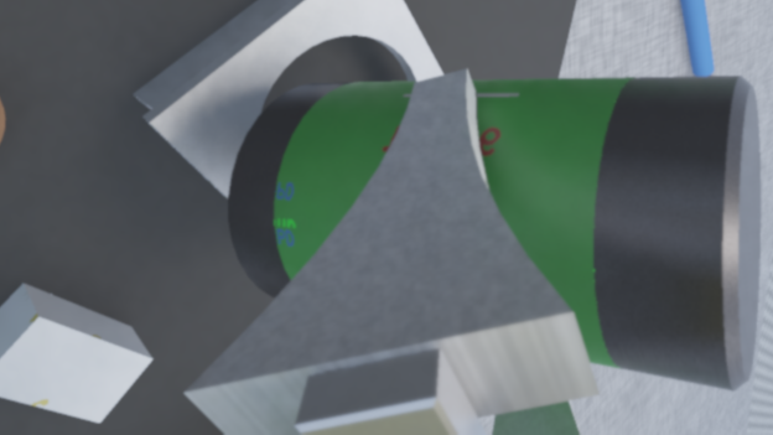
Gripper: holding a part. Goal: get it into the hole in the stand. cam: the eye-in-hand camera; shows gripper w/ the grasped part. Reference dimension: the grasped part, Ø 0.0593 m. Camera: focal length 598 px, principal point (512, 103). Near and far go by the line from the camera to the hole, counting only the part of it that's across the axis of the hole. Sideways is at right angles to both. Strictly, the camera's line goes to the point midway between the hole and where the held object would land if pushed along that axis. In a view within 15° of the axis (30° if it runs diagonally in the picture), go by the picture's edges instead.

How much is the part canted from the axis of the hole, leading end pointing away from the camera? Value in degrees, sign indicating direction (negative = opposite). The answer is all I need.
-7.9
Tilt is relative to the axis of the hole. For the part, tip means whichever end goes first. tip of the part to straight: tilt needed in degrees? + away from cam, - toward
+7.9°
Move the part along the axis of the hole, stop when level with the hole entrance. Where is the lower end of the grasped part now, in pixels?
(274, 164)
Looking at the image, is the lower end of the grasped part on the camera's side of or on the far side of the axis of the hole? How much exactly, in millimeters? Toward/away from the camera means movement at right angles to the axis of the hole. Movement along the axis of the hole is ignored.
Camera's side, 15.7 mm
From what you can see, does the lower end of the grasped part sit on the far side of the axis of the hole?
No
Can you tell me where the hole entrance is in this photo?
(348, 126)
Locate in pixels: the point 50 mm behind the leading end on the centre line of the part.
(472, 203)
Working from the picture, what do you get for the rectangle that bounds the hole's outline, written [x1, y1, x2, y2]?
[256, 34, 420, 214]
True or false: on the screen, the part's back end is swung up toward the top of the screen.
True
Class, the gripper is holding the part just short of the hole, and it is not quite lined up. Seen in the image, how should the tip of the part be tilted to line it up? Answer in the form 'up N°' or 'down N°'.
up 19.2°
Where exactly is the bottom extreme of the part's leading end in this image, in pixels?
(282, 292)
